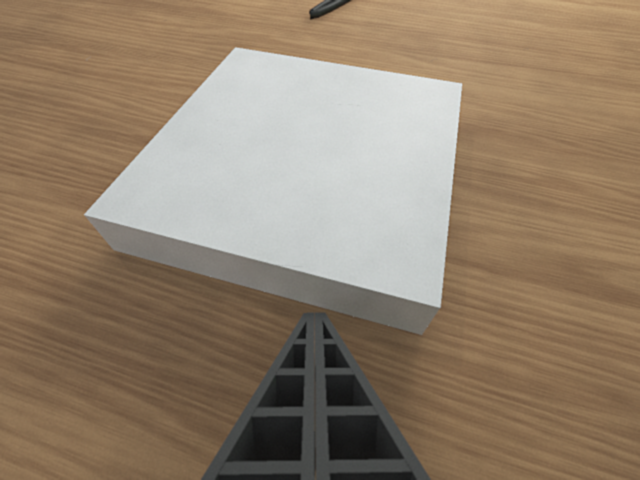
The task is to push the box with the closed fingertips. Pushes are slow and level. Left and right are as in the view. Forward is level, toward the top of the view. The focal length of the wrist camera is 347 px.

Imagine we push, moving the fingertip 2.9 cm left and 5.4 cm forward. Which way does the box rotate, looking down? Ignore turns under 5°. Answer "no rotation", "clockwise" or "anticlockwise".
clockwise
